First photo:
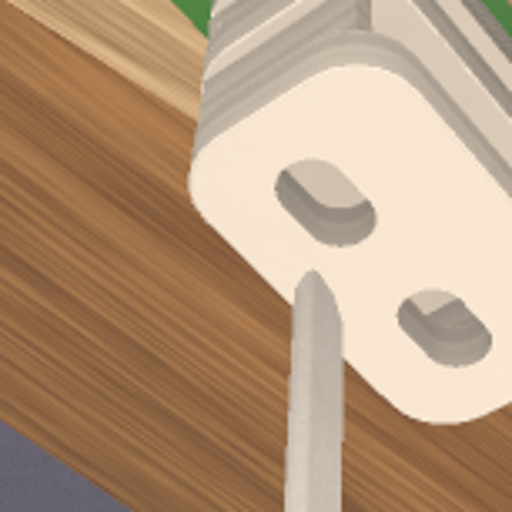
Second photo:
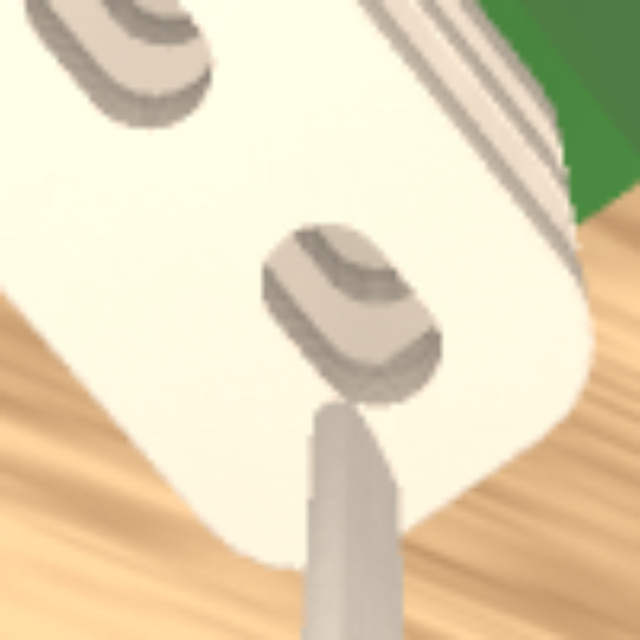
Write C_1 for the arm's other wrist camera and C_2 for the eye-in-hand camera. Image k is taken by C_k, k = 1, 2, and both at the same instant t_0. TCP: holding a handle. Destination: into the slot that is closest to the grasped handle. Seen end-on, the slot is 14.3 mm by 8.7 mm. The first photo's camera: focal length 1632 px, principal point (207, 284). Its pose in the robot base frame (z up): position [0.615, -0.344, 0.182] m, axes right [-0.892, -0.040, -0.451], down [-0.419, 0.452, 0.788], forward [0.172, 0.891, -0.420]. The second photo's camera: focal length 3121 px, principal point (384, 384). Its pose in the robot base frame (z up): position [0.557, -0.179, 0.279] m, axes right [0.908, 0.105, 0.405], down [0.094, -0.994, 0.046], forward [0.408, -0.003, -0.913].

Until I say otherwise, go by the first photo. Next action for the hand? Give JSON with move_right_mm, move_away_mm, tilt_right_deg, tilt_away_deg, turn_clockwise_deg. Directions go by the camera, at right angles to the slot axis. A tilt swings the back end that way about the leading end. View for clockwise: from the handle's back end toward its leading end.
{"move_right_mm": 0.5, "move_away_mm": 1.3, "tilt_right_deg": 0, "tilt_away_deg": 0, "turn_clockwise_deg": -9}
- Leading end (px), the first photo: (319, 285)
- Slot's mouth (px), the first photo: (326, 203)
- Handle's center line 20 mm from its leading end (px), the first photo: (316, 413)
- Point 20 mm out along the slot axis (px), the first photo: (323, 315)
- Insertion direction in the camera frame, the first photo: [0.07, -0.65, 0.76]
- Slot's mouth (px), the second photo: (352, 316)
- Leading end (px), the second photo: (357, 432)
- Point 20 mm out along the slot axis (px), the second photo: (349, 434)
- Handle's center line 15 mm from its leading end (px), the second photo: (355, 535)
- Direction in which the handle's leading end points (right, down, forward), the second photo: [0.00, -0.38, 0.92]
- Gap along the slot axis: 16.6 mm
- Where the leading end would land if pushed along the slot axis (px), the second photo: (359, 334)
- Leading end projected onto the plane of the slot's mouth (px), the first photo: (322, 194)
